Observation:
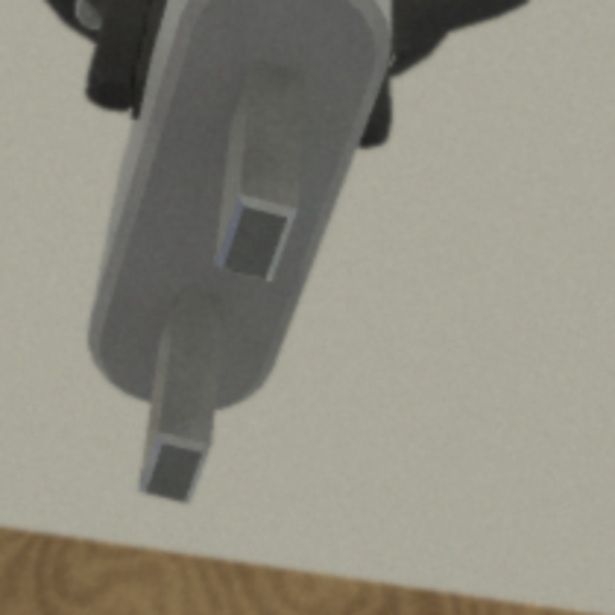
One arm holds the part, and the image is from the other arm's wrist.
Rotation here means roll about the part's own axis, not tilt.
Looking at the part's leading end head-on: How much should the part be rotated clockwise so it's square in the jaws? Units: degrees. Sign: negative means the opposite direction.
-7
